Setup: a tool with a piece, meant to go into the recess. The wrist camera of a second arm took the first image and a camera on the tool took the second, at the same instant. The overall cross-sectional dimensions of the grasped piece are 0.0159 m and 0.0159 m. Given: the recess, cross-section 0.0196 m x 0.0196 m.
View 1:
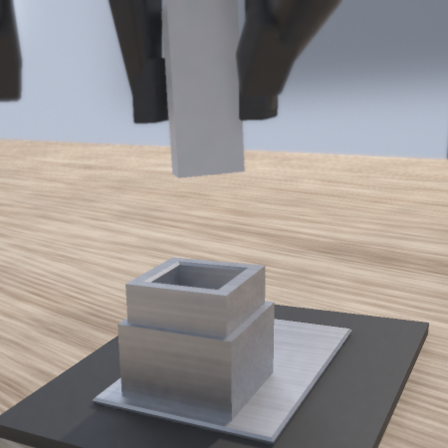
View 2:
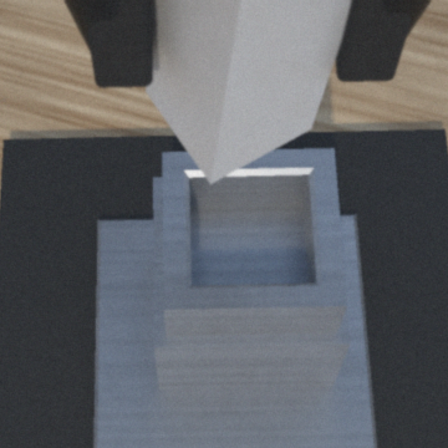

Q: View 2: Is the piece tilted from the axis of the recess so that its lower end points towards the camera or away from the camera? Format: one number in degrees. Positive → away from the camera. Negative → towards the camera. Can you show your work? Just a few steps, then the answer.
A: If it were straight, the piece would be seen about 35° from end-on
It's seen about 33° from end-on
Its back end leans 35 - 33 = 2° towards the camera, so its lower end points away from the camera
=> +2
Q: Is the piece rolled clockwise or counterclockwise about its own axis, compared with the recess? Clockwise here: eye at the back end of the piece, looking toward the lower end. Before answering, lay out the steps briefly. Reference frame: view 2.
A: Across its lower end, its midline runs from (177, 137) to (277, 84)
Matched to the recess, that would run from (168, 109) to (287, 111)
So it's rolled about 32° counterclockwise
=> counterclockwise
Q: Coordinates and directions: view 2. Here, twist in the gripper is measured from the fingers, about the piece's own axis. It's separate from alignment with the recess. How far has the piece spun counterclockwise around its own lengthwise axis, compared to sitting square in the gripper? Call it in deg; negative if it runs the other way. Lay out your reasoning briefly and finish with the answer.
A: Across its lower end, its midline runs from (177, 137) to (277, 84)
Square in the fingers, that would run from (168, 109) to (287, 111)
So it's rolled about 31° counterclockwise
=> +31
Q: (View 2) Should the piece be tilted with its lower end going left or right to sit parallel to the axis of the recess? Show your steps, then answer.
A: Lower end at (228, 110)
20 mm back along its center line: (245, 12)
If it were straight, that would be at (233, 4)
The difference has a component of 12.5 px right
At about 8.91 px/mm, that's 12.5 / 8.91 = 1.4 mm
Its back end leans asin(1.4 / 20) = 4° that way, so its lower end points left
=> right
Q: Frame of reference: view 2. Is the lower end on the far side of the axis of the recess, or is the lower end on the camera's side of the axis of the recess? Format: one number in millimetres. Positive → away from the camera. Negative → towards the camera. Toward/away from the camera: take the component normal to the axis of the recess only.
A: +1.9
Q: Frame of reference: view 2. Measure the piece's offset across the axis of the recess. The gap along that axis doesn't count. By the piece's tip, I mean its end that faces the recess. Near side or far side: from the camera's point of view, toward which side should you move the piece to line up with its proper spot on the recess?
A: Near side
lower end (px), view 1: (206, 173)
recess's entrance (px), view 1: (196, 274)
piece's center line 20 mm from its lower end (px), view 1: (202, 90)
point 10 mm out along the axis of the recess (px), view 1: (195, 238)
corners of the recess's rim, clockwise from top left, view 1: (147, 281), (179, 262), (244, 268), (216, 288)
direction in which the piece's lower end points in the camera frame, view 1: [0.10, 0.97, 0.23]
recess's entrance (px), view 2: (251, 226)
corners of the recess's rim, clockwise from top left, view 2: (189, 174), (309, 171), (317, 280), (191, 283)
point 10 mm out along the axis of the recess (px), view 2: (255, 194)
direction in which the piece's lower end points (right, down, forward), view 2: [-0.04, 0.30, 0.95]
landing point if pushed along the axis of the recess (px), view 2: (223, 214)
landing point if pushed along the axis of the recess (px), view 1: (208, 278)
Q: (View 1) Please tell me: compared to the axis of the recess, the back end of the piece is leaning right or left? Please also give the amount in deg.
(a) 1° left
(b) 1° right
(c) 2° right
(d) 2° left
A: d
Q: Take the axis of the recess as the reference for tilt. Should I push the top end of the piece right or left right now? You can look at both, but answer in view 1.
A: Right
